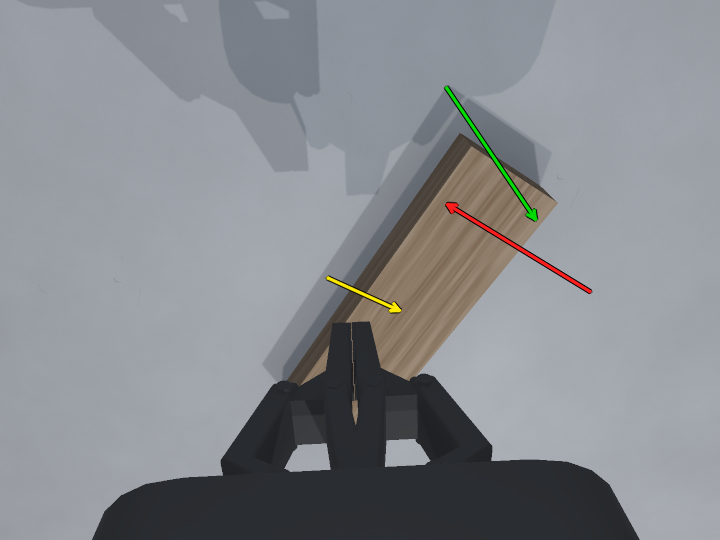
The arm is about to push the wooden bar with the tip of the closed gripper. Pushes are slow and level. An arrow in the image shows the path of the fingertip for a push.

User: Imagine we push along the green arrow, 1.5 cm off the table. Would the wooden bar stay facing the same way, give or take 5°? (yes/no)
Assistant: no
